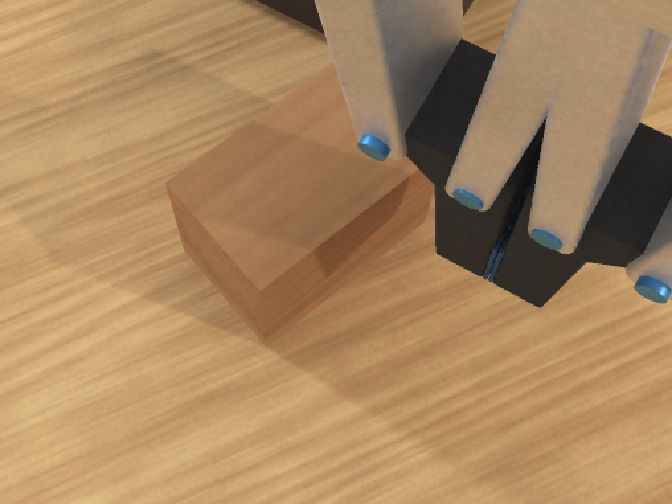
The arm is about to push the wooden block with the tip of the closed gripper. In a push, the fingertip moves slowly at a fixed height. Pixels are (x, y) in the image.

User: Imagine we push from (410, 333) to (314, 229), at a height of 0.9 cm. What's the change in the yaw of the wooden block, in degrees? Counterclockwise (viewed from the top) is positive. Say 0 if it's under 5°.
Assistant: 0
